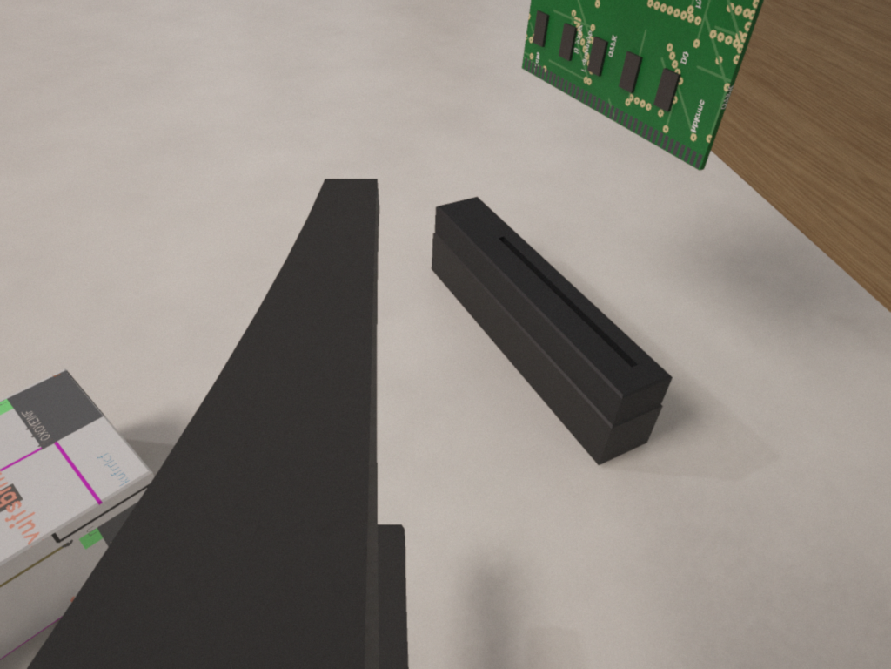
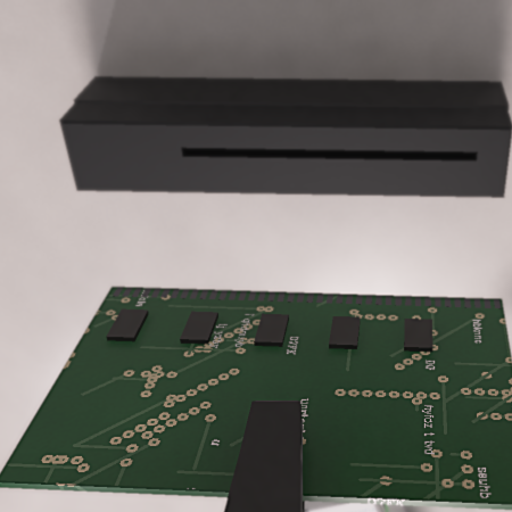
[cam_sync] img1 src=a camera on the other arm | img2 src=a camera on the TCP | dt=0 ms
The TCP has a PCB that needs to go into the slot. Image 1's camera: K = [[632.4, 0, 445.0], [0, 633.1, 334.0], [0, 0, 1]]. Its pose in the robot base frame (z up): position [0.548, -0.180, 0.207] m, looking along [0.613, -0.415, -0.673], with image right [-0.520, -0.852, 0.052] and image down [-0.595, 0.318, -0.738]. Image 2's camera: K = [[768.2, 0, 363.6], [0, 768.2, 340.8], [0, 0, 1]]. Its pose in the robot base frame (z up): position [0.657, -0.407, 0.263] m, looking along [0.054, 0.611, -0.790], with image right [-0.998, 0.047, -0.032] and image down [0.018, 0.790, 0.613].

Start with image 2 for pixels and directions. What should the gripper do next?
It's lined up and straight, so push it straight in.
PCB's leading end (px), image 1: x=600, y=112
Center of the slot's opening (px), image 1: x=560, y=294
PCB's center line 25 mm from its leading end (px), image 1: x=620, y=21
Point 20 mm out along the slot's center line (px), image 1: x=570, y=249
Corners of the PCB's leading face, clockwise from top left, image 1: x=524, y=70, x=528, y=69, x=698, y=167, x=694, y=168
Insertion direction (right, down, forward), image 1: [-0.05, 0.74, 0.67]
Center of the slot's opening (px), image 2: x=328, y=154
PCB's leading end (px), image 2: x=305, y=294
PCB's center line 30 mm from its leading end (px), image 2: x=285, y=387
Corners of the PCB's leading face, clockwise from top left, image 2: x=120, y=285, x=493, y=297, x=492, y=304, x=122, y=292
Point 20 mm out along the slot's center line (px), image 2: x=323, y=187
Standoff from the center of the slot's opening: 68.9 mm
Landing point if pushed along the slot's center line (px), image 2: x=328, y=154
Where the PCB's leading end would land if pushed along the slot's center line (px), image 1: x=559, y=294
